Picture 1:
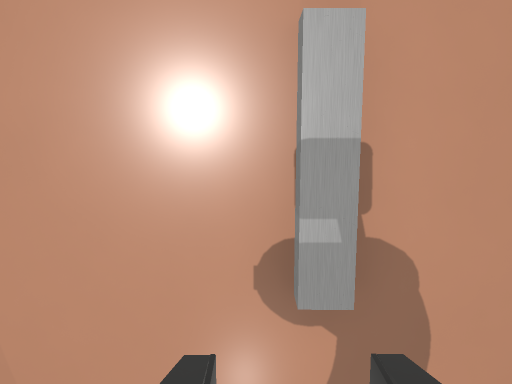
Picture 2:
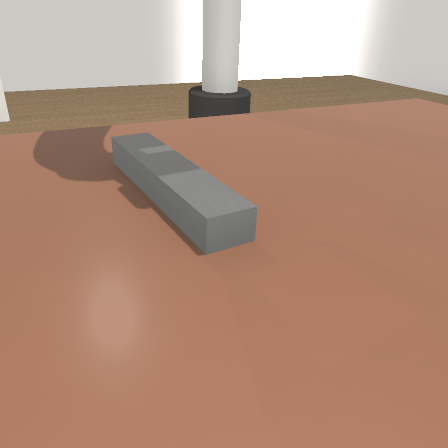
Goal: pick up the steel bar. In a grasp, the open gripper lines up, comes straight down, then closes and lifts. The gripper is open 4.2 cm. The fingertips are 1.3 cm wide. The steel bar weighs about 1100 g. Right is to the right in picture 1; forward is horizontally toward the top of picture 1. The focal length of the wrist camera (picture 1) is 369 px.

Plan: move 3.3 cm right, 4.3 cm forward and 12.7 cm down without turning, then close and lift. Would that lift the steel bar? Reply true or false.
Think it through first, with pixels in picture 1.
Open fingertips: [292, 175] and [362, 175]
Their height above the table: 1.3 cm
Way in: clear.
The fingers overlap it by 1.0 cm from their tips.
Width at the pads: 3.3 cm
Once gripped, the pads press on it head-on.
Weight: about 1100 g
Center of mass: [326, 165], 0.6 cm horizontally from the middle of where it's gripped
The pads can hold that.
Answer: true

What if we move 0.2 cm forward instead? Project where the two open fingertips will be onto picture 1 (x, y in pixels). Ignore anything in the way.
[216, 369] and [369, 368]

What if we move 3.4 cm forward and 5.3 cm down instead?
[228, 216] and [332, 215]
